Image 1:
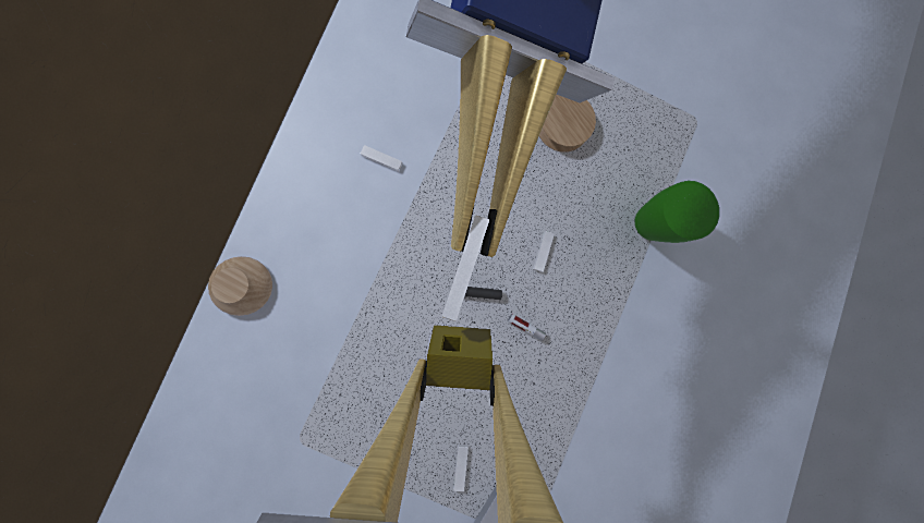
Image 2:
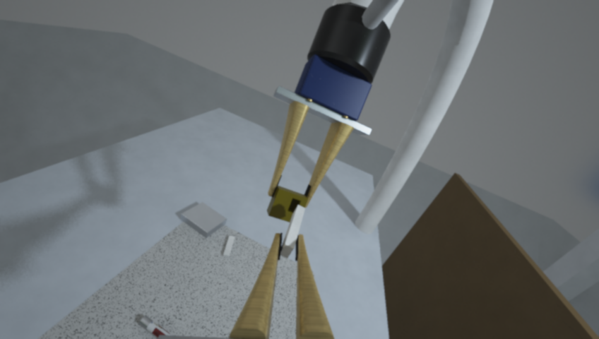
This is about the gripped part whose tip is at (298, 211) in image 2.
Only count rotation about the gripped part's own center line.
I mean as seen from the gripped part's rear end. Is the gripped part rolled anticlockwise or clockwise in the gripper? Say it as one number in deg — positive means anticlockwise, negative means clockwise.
-20.8
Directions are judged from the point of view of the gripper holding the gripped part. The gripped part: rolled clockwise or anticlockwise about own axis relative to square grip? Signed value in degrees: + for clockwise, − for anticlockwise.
20.8
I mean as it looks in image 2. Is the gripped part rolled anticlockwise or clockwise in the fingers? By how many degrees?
Clockwise, 20.8°
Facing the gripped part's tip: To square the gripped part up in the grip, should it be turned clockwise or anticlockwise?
Clockwise
